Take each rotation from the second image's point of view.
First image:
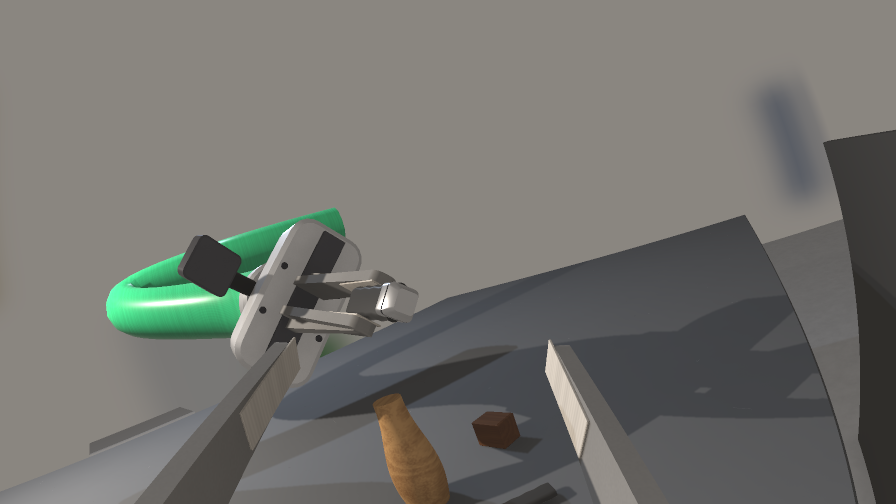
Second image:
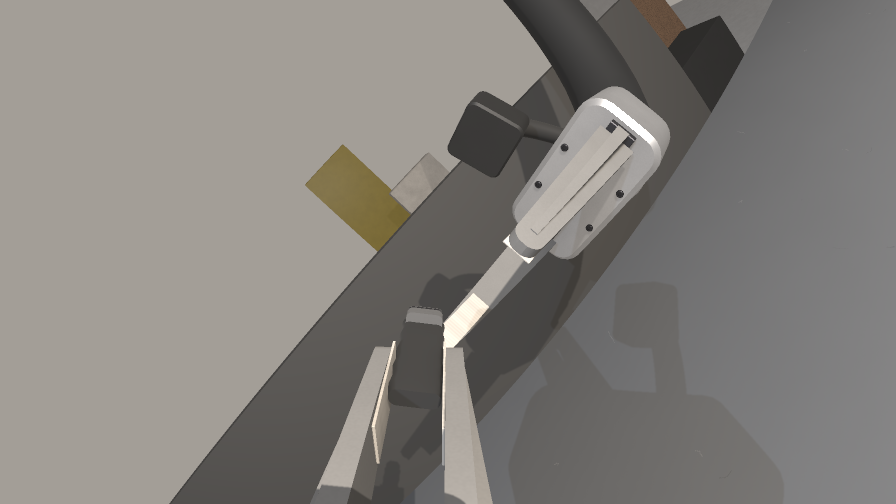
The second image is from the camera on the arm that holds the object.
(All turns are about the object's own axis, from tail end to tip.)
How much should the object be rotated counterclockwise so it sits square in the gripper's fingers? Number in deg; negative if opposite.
7
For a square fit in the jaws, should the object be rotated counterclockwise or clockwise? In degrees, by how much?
7 degrees counterclockwise
